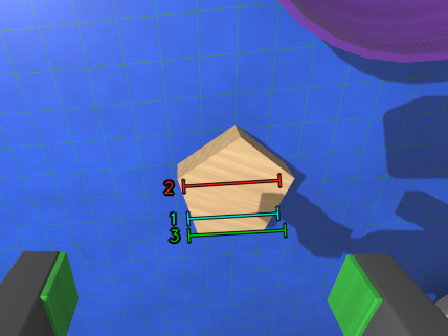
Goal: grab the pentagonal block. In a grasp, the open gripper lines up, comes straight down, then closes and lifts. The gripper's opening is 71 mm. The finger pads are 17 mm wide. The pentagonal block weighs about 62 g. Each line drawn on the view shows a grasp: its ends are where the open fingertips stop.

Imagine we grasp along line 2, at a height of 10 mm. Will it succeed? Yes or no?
No
